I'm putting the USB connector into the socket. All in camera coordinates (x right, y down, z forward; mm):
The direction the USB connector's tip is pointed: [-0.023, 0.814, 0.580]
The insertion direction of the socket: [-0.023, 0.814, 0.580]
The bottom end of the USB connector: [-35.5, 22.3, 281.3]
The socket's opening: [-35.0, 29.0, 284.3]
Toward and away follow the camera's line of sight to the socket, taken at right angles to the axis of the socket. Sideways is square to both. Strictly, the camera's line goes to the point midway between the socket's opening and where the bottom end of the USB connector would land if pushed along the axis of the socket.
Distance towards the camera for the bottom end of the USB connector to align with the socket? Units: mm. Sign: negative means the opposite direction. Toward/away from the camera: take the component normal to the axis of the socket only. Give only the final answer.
+1.5
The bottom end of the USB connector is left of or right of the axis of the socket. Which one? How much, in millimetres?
0.5 mm left
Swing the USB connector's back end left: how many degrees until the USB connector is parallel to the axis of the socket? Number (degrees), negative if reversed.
0.0
